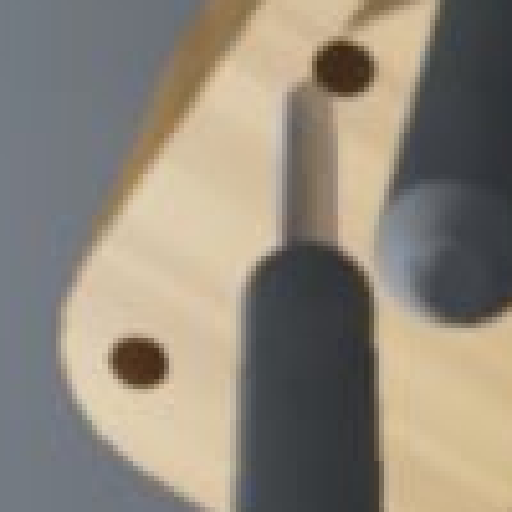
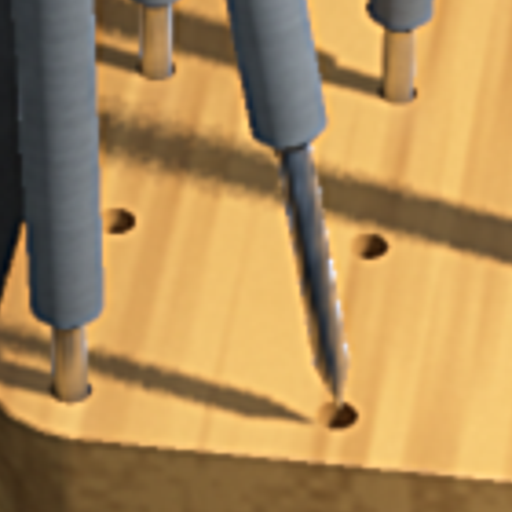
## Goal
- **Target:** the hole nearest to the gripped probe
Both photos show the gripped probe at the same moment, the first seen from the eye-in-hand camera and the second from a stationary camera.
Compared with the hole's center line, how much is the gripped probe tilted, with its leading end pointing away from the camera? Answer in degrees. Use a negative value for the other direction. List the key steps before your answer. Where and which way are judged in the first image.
Leading end at (307, 80)
50 mm back along its center line: (307, 412)
If it were straight, that would be at (167, 492)
The difference has a component of 111.6 px towards the camera
At about 15.53 px/mm, that's 111.6 / 15.53 = 7.2 mm
Its back end leans asin(7.2 / 50) = 8° that way, so its leading end points away from the camera
Final answer: 8
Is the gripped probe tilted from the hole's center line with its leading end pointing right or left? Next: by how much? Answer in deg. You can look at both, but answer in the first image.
Left, 7 degrees
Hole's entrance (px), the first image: (343, 68)
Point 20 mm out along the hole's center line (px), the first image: (299, 208)
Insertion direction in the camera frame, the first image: [0.15, -0.30, 0.94]
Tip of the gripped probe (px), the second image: (339, 406)
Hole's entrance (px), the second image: (336, 415)
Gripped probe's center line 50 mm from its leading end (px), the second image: (267, 10)
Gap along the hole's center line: 3.3 mm
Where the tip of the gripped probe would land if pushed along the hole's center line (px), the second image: (338, 428)
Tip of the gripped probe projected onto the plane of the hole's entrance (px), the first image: (314, 58)
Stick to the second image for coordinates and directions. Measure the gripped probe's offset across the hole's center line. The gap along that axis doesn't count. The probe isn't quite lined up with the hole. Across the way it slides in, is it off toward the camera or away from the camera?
toward
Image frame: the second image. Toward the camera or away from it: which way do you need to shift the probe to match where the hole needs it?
Away
